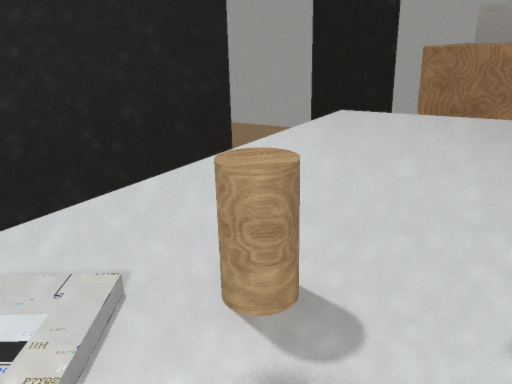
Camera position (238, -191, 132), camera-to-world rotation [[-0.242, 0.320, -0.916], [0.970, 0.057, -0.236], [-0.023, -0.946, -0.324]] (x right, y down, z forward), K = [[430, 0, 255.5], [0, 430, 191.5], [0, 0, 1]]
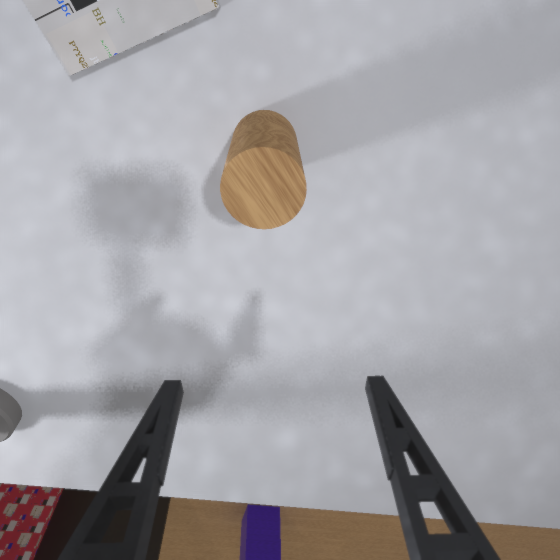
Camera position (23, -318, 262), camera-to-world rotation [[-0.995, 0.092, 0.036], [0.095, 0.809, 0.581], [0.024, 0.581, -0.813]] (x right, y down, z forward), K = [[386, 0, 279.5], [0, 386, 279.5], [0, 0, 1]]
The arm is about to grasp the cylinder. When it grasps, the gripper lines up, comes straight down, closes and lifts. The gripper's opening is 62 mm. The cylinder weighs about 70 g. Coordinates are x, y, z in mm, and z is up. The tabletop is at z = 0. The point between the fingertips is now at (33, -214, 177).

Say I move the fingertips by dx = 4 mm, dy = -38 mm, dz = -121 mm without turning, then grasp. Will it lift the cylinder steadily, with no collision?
Yes.

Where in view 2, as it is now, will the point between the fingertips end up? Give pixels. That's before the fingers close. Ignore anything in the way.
(256, 158)
